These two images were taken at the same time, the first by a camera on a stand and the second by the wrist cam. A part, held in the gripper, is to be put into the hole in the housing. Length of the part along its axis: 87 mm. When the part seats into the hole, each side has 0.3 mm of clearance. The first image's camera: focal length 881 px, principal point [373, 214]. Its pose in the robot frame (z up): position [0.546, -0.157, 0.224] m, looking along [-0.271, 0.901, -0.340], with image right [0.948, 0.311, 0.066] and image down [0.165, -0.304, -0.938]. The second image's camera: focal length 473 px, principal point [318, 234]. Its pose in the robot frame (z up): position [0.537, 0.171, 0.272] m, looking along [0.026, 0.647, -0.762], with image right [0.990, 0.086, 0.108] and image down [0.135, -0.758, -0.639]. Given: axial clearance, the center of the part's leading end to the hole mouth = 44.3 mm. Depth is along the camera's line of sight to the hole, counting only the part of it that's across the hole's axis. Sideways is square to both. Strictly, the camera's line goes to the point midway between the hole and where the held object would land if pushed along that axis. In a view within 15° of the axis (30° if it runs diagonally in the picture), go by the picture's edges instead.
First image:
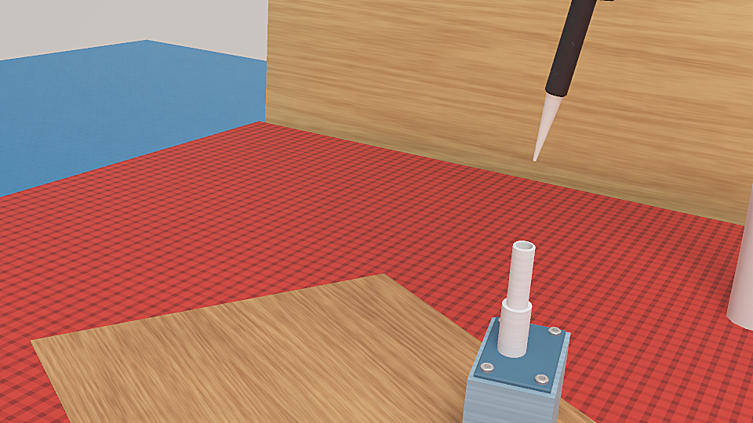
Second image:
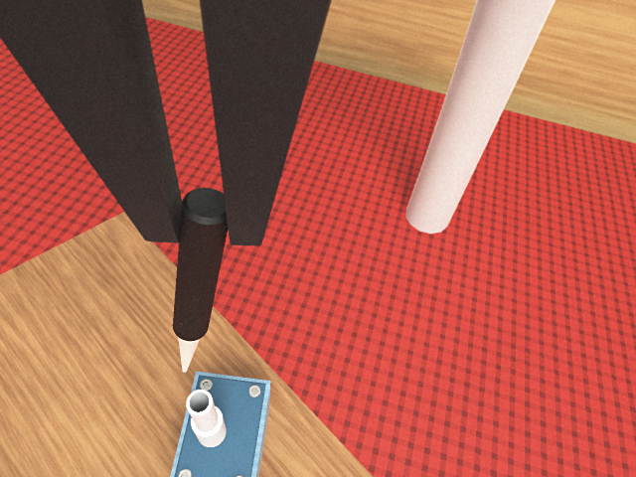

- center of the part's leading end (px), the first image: [534, 160]
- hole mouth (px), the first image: [524, 245]
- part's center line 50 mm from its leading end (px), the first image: [567, 54]
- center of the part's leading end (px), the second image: [184, 370]
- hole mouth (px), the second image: [199, 402]
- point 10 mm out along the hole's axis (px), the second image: [196, 395]
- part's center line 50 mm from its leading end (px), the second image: [194, 295]
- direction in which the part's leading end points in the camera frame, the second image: [-0.27, 0.61, 0.75]
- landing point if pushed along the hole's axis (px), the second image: [198, 404]
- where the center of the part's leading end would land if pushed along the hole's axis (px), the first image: [524, 246]
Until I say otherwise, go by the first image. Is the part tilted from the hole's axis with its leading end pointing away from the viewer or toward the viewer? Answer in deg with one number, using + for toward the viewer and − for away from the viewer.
4.8
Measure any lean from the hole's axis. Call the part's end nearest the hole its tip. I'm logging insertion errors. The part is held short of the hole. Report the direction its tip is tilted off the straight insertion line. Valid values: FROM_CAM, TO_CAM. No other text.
TO_CAM
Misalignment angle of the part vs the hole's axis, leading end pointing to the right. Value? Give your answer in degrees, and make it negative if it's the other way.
-9.9
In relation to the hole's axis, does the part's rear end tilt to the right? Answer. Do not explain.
yes
